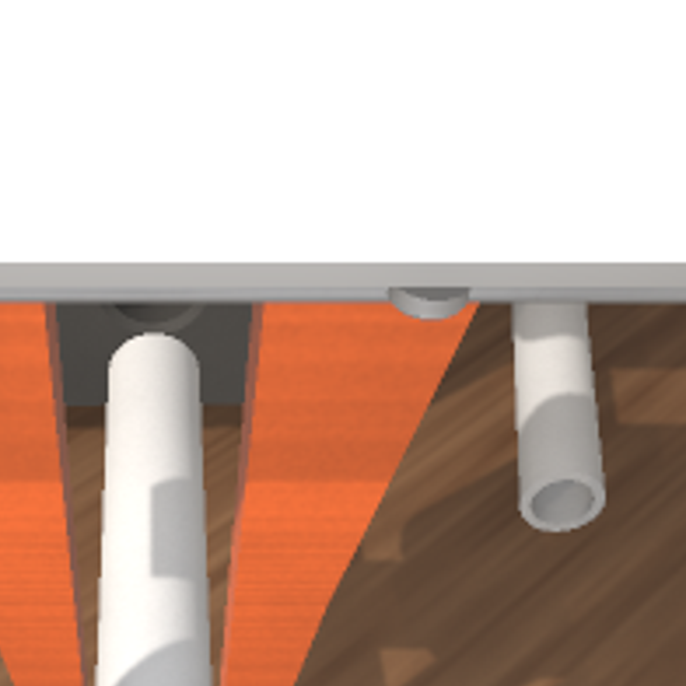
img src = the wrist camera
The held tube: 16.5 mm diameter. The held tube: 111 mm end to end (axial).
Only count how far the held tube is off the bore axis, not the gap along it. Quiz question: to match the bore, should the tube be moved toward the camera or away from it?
Toward it

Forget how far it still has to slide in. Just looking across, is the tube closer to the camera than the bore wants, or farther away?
farther away
